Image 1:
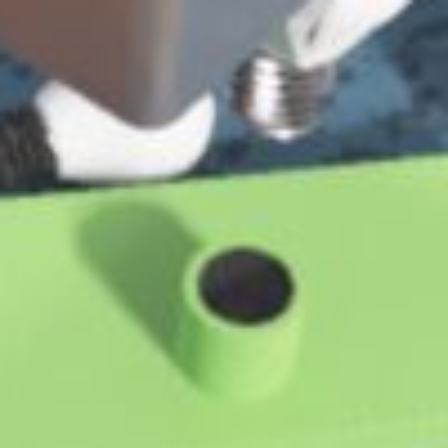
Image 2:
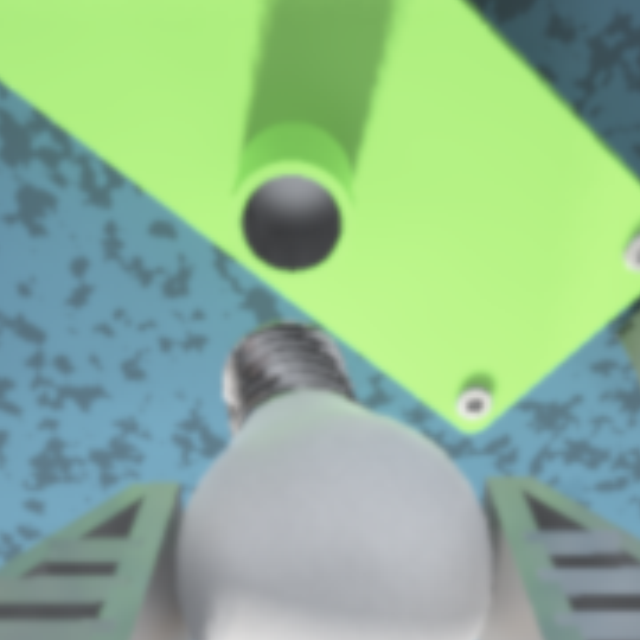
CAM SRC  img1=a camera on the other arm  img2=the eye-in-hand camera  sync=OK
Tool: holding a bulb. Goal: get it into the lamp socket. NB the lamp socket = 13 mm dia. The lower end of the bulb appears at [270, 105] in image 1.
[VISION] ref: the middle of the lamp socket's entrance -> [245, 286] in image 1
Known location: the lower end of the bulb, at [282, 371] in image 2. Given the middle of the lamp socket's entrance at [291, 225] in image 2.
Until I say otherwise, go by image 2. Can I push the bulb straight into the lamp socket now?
No. Tilt the bulb's back end 10° to the left and 2° toward the viewer, pivoting on its leading end. Then slide it straight in.
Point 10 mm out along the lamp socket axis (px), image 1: [252, 238]
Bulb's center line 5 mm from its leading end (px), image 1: [280, 73]
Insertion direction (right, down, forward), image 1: [0.00, 0.69, 0.73]
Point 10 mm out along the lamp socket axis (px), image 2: [289, 259]
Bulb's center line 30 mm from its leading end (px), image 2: [343, 602]
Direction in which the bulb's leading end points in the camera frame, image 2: [-0.17, -0.66, 0.73]
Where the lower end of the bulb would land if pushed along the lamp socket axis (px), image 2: [291, 225]
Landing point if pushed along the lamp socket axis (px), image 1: [245, 286]
